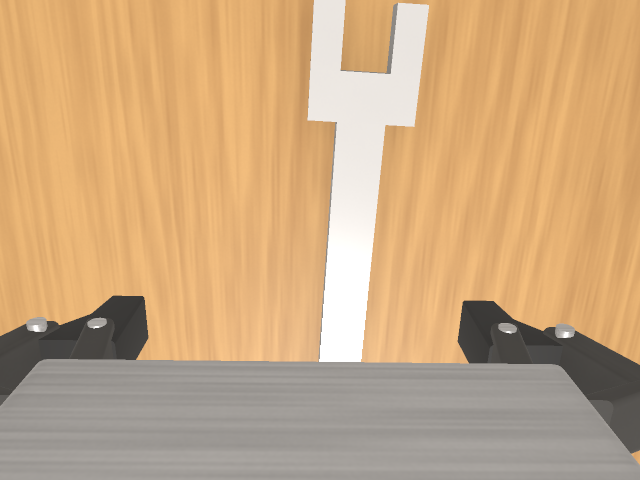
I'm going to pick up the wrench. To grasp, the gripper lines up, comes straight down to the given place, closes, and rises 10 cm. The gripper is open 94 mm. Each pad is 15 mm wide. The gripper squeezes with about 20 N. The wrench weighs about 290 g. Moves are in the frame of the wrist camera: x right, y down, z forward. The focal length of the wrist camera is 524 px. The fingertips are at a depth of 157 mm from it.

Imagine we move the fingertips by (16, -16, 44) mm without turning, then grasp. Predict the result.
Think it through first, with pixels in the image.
Open fingertips: (225, 258) and (470, 262)
Their height above the table: 6 mm
Way in: clear.
The fingers overlap it by 4 mm from their tips.
Width at the pads: 16 mm
Once gripped, the pads press on it head-on.
Weight: about 290 g
Center of mass: (347, 260), 1 mm horizontally from the middle of where it's gripped
The pads can hold that.
Answer: It's held firmly, and lifts cleanly.
